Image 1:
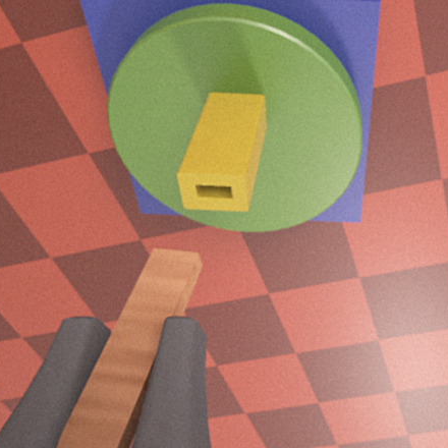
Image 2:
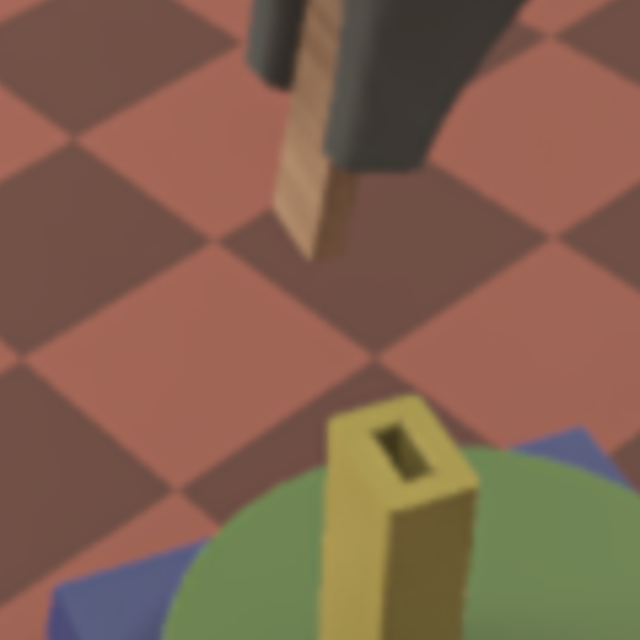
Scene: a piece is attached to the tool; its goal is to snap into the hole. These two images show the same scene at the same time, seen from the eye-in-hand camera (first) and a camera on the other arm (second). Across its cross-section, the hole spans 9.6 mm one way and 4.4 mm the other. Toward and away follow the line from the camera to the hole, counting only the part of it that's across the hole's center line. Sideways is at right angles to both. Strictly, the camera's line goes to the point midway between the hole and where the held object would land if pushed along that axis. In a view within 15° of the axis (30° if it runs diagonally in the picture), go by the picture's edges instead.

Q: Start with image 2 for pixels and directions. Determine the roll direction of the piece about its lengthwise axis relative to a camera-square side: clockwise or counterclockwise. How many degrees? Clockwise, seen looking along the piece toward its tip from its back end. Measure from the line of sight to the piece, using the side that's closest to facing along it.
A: Counterclockwise, 34.2°
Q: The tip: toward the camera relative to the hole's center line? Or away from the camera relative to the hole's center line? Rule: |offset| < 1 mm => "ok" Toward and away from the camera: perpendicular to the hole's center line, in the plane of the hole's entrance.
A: Toward
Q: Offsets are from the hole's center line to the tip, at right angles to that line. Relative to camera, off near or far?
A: Near
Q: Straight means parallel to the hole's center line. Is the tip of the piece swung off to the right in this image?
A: No.
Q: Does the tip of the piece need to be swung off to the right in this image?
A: Yes.
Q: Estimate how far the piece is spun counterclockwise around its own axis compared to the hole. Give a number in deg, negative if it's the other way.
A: 2.9
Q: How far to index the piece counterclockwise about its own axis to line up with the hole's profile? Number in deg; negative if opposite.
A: -2.9
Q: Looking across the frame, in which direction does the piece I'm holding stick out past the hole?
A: To the left.
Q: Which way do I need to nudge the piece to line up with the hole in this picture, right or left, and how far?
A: Right, 12.9 mm
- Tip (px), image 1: (179, 254)
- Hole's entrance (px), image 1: (213, 192)
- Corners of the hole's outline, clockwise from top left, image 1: (194, 185), (230, 187), (232, 199), (197, 197)
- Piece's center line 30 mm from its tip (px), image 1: (118, 392)
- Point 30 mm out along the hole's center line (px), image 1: (188, 275)
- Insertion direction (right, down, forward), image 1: [0.01, -0.68, 0.73]
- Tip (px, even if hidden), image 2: (306, 234)
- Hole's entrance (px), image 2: (403, 451)
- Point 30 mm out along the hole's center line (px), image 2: (419, 260)
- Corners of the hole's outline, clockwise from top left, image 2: (371, 431), (402, 422), (436, 471), (405, 481)
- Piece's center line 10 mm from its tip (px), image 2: (320, 165)
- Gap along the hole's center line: 36.5 mm
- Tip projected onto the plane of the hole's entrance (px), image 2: (298, 472)
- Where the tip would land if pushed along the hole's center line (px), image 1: (213, 151)
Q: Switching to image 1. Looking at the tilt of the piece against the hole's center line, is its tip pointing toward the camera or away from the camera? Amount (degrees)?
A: Toward, 6.3°
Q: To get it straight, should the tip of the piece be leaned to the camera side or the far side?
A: Lean it 6.3° to the far side.
